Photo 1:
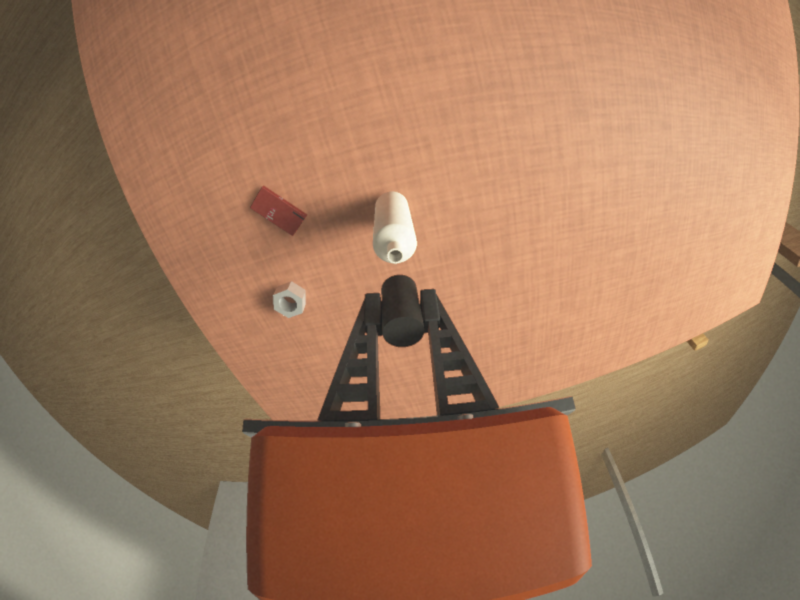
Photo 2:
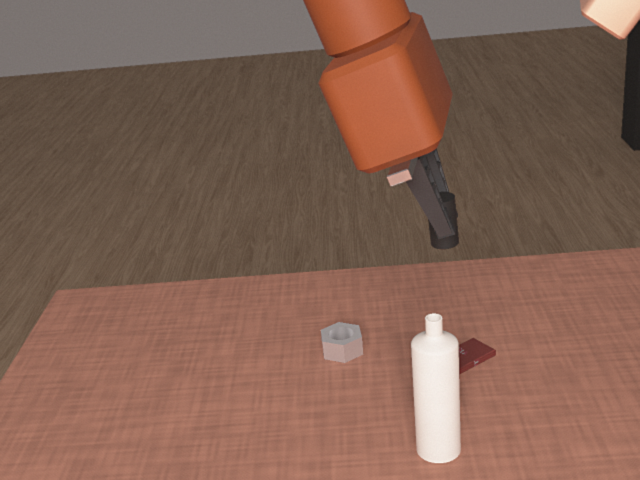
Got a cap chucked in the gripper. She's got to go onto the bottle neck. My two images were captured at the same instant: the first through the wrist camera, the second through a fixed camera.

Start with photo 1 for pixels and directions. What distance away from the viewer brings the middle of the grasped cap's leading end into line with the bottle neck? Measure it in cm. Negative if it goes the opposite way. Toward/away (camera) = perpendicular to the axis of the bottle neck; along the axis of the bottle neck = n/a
0.85

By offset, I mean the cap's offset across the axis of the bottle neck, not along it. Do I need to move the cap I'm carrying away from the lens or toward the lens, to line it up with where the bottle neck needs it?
I need to move it away from the lens.

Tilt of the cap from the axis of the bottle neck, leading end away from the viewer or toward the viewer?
toward
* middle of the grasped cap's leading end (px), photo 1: (398, 289)
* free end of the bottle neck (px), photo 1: (395, 256)
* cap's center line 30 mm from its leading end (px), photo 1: (403, 332)
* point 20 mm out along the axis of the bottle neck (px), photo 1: (396, 271)
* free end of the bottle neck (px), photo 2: (433, 317)
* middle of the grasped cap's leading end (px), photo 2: (444, 243)
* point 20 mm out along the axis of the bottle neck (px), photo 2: (432, 289)
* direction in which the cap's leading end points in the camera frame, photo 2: [0.15, 0.90, 0.42]
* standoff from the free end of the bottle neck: 5.23 cm
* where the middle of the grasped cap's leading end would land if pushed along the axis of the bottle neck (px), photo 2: (447, 318)
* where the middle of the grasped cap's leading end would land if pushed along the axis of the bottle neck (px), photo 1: (395, 243)
